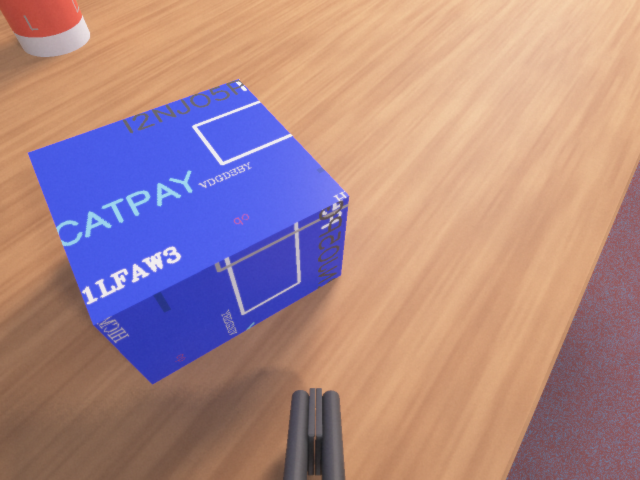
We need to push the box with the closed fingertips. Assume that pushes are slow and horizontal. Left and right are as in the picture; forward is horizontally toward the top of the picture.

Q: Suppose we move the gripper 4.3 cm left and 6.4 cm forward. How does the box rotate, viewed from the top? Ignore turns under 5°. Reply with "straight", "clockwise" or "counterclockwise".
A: straight

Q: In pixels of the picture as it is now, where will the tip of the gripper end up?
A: (224, 263)

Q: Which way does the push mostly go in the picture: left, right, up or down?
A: up

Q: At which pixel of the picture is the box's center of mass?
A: (198, 219)
